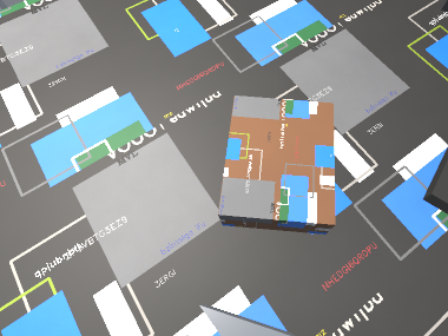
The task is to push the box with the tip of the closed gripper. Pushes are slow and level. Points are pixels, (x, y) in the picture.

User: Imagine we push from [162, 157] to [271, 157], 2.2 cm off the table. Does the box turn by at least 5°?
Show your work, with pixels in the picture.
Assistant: In the picture, it goes mostly right.
The center of mass is at [278, 163]. Projected to the push's height, it's at [279, 158].
The push's line passes through the center of mass.
Pushing right, through the center of mass, slides it with almost no turn.
Answer: No.
